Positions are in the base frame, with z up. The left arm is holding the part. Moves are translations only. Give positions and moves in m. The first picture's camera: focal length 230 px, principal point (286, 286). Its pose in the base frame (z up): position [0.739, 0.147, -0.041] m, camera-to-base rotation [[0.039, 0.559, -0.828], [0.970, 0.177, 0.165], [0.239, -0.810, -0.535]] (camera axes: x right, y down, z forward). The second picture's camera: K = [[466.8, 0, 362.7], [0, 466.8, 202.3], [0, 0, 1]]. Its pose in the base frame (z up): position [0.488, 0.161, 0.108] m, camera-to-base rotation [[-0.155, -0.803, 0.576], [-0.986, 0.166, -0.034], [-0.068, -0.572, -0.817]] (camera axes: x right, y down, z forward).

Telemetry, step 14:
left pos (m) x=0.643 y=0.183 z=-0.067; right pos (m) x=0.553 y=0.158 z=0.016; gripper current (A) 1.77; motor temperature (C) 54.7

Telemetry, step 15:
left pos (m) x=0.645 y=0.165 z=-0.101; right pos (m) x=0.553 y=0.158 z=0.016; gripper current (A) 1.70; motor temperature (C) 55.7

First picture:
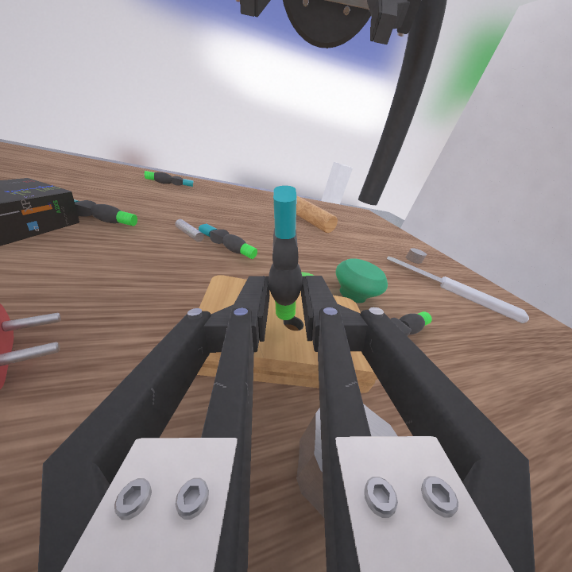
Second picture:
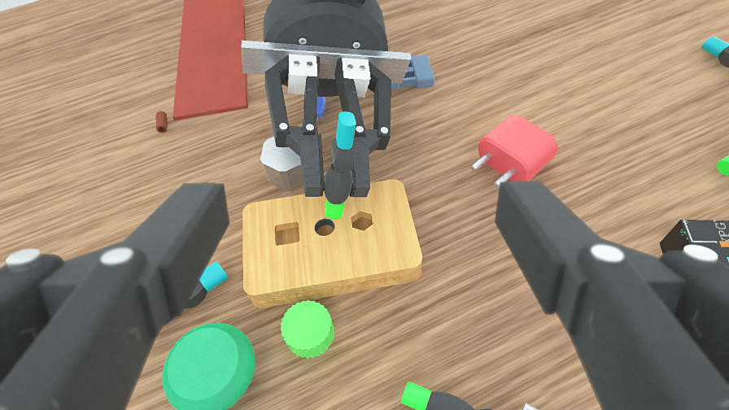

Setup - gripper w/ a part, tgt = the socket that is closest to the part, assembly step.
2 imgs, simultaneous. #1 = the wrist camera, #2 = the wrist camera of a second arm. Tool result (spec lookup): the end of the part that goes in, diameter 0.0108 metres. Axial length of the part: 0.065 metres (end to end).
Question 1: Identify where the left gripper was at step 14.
x=0.643 y=0.183 z=-0.067

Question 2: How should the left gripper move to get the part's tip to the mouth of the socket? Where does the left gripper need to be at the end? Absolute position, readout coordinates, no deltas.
x=0.643 y=0.172 z=-0.110

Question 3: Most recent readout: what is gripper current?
1.70 A
